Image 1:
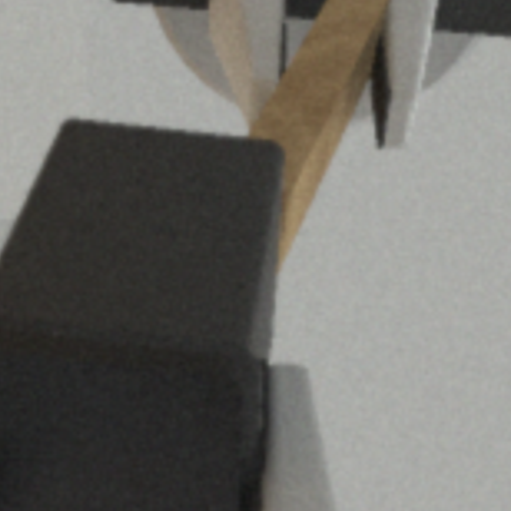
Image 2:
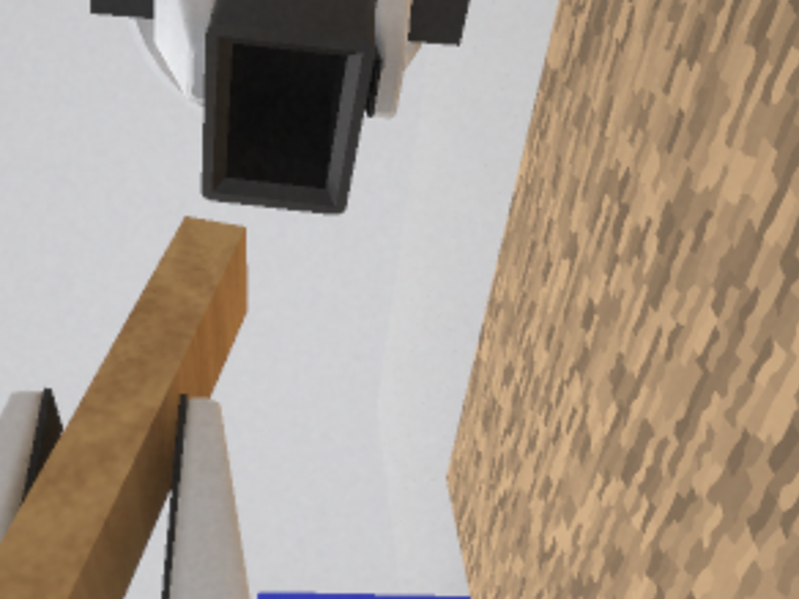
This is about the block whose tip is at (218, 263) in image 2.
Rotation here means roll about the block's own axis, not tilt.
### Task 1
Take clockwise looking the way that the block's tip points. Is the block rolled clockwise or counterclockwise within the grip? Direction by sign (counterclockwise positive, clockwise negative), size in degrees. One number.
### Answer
3.5

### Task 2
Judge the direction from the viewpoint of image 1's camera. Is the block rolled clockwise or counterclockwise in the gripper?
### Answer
clockwise

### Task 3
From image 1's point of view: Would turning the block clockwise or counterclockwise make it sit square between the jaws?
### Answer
counterclockwise
